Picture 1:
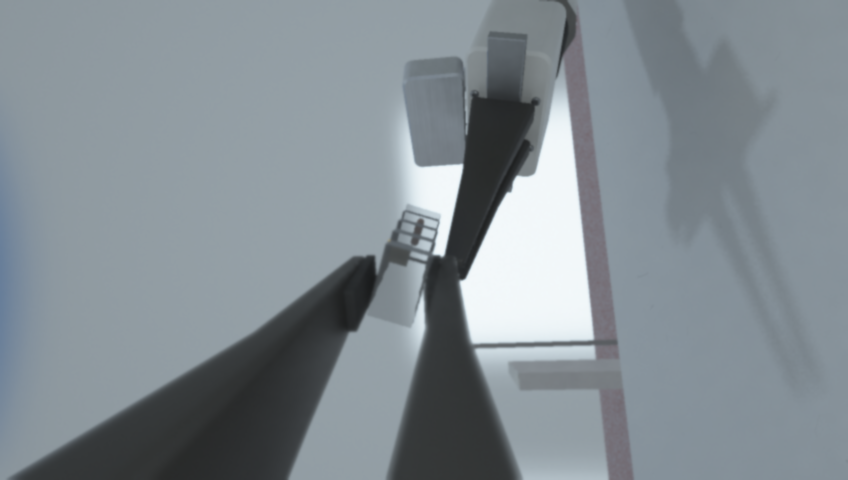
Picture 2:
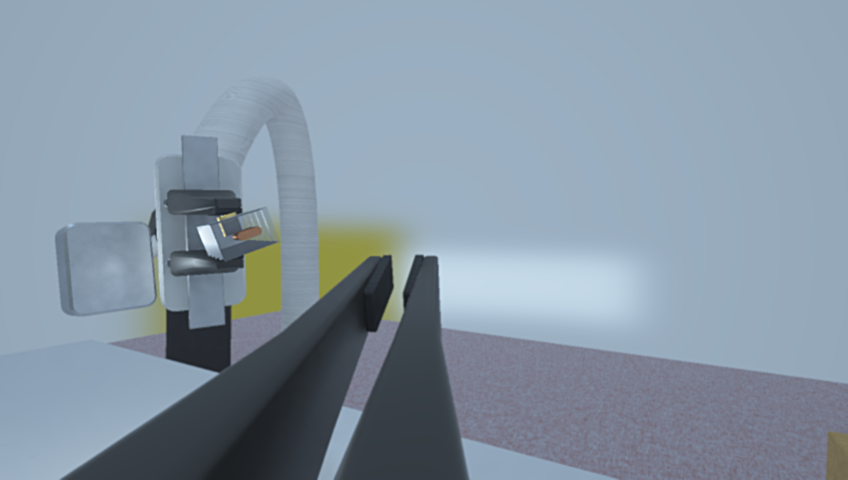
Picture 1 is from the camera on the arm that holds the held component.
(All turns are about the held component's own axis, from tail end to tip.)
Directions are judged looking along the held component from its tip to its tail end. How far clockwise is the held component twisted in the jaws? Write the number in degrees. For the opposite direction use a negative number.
-18
